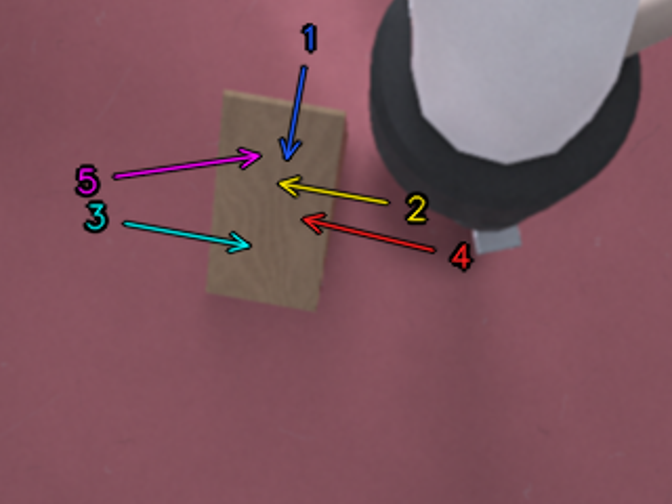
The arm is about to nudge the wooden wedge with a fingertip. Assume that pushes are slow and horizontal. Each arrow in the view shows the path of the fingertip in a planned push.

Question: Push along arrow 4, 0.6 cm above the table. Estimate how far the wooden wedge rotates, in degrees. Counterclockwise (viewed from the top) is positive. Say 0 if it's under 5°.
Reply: -7

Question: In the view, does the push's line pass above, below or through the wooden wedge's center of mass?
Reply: Below it

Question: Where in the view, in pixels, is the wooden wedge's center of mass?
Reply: [279, 182]

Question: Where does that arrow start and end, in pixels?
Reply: From [433, 250] to [304, 219]
